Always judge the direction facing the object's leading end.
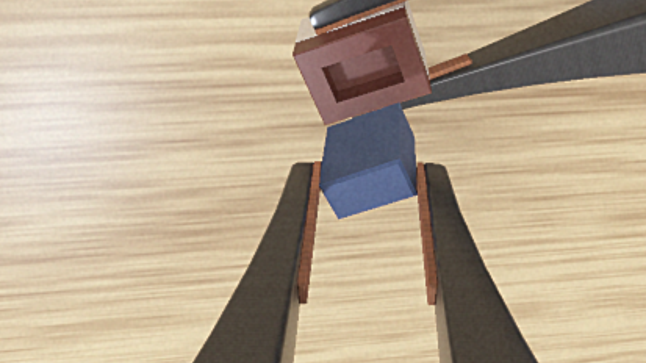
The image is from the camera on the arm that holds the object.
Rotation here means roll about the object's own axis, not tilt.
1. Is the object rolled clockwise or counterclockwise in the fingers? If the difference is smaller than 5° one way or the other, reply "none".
Clockwise
